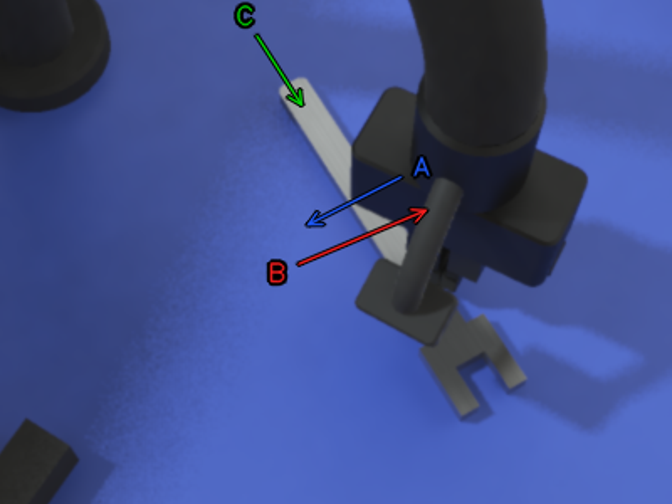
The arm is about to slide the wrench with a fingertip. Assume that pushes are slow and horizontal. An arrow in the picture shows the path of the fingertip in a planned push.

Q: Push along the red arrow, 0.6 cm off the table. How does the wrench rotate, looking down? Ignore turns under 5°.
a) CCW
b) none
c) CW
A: c
